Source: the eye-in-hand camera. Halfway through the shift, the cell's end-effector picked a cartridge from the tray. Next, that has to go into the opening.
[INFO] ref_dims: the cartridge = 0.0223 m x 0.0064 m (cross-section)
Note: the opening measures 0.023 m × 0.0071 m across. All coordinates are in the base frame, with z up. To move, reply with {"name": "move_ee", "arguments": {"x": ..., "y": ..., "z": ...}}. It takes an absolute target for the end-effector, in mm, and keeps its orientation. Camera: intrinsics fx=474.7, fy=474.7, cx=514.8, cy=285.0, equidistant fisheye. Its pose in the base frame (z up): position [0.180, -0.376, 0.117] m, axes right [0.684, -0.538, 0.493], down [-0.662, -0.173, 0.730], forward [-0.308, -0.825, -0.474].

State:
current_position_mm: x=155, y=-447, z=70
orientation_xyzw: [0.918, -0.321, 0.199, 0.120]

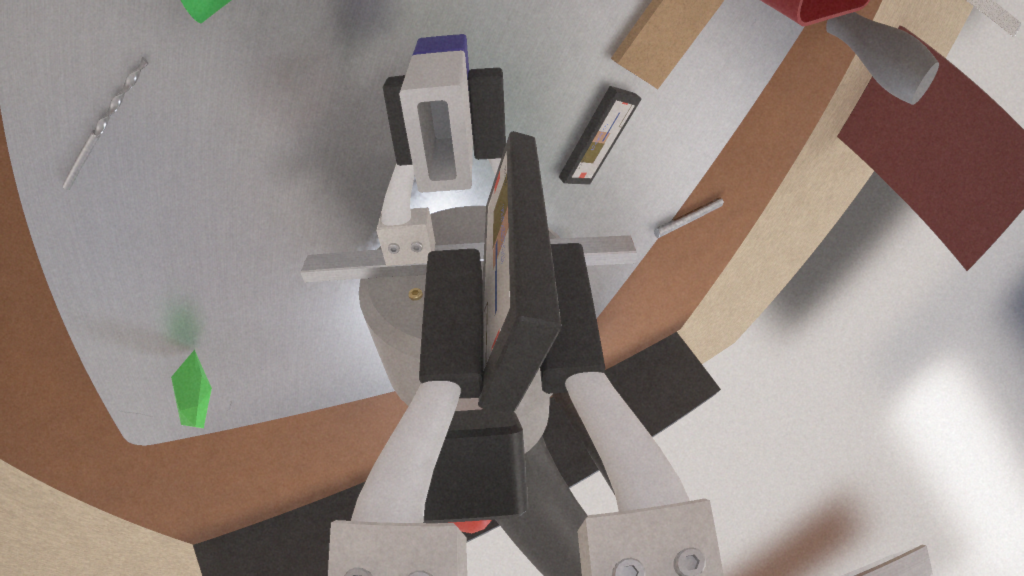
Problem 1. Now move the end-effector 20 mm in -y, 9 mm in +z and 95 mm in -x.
{"name": "move_ee", "arguments": {"x": 60, "y": -467, "z": 79}}

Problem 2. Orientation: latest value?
[0.918, -0.321, 0.199, 0.120]

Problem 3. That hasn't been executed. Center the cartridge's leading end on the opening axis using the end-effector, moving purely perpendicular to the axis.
{"name": "move_ee", "arguments": {"x": 148, "y": -432, "z": 62}}
